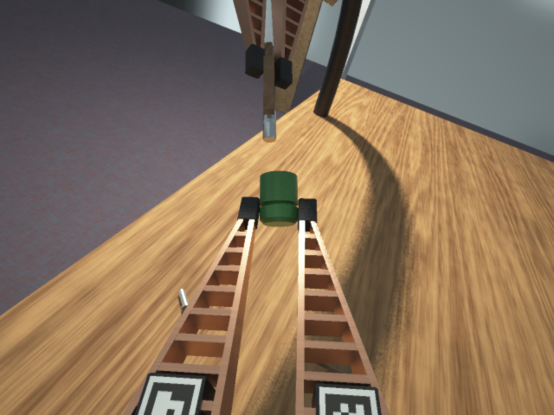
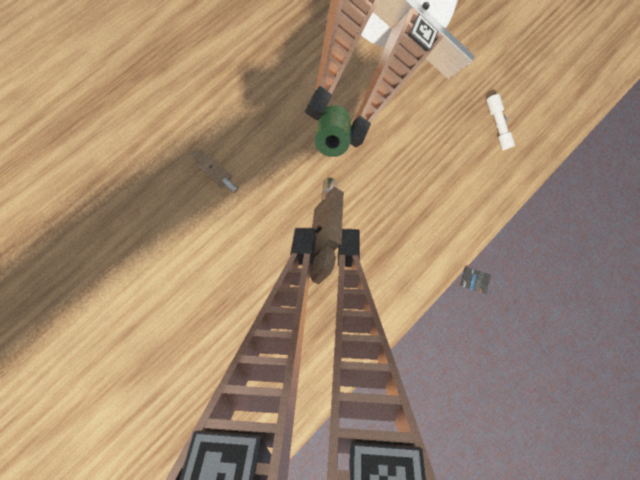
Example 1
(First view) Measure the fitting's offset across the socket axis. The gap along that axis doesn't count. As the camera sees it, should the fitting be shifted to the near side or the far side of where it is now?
the near side

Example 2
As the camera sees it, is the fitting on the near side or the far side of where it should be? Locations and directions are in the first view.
the far side

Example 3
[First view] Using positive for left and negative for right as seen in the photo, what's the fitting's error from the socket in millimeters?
+4.7 mm

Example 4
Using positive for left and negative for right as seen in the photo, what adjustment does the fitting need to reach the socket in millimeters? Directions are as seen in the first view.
-4.7 mm

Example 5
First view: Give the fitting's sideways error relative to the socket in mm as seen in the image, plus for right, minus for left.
-4.7 mm
